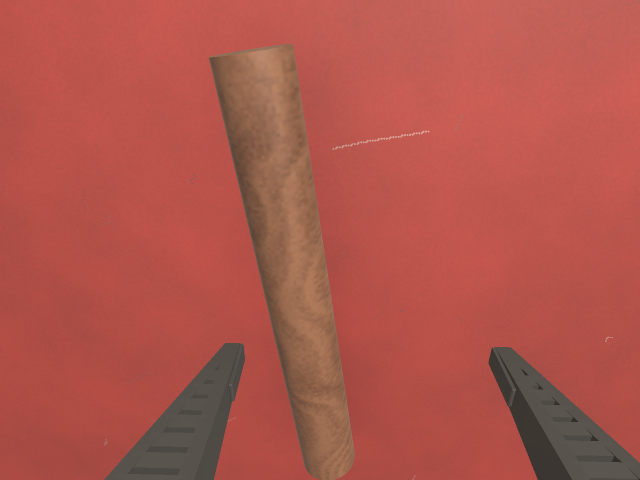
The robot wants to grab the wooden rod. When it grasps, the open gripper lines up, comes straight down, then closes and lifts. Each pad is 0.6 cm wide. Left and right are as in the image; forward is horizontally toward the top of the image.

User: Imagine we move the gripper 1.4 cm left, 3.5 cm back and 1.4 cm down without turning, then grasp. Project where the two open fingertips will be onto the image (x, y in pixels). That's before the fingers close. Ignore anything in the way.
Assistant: (221, 399) and (419, 402)

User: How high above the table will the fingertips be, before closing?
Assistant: 1.1 cm

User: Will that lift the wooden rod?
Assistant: Yes.
